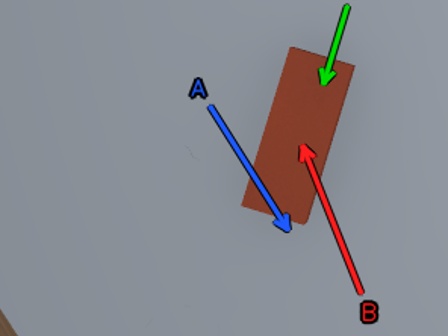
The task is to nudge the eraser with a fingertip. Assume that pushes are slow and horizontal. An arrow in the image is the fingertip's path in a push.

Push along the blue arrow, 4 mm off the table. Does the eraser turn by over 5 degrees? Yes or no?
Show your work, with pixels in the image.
The push goes from [210, 107] to [287, 229].
In the image, it goes mostly down.
The center of mass is at [298, 134].
The push's line passes left of the center of mass.
Pushing down, left of the center of mass, turns it counterclockwise.
Answer: Yes
